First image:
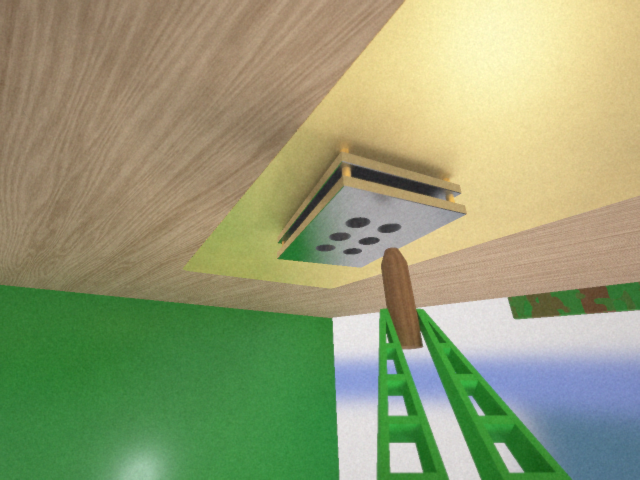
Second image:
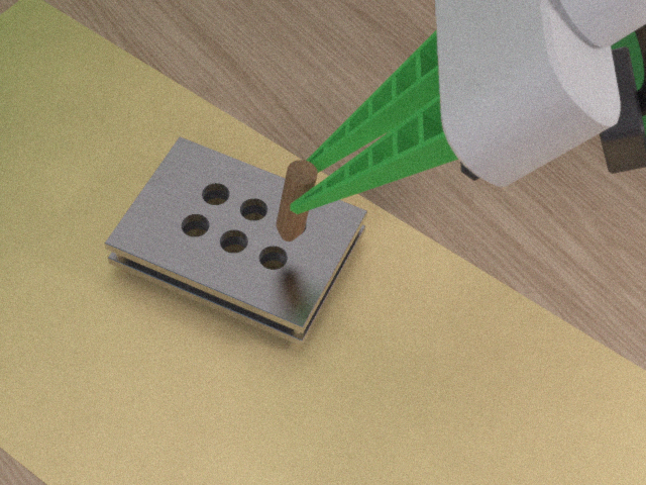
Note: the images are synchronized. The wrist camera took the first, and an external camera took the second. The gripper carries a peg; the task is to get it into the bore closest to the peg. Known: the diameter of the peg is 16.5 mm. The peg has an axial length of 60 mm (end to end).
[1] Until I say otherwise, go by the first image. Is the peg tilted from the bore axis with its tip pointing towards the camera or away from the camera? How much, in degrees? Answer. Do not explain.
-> 7° away
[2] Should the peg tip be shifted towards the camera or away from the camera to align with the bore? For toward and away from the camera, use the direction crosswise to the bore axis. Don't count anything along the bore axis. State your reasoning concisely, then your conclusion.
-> The first image: tip at (391, 250), bore at (389, 228)
The second image: tip at (288, 235), bore at (273, 257)
Let g be the gap along the axis, d the offset away from the first image's camera, and s the offset to the right in the first image
s ≈ -0.4 mm
In the first image it looks 14.5 mm out along the axis: 0.92 g + 0.39 d = 14.5
In the second image it looks 8.7 mm across the axis (right is positive): -0.97 d + 0.23 s = 8.7
Solving: g = 19.6 mm, d = -9.1 mm
Answer: away
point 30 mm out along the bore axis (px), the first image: (394, 269)
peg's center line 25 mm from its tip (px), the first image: (397, 287)
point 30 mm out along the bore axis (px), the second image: (273, 228)
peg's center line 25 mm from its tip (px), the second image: (293, 210)
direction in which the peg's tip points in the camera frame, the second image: [-0.15, 0.56, 0.82]
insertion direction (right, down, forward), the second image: [-0.03, 0.56, 0.83]
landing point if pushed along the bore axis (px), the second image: (287, 254)
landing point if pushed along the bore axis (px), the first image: (387, 223)
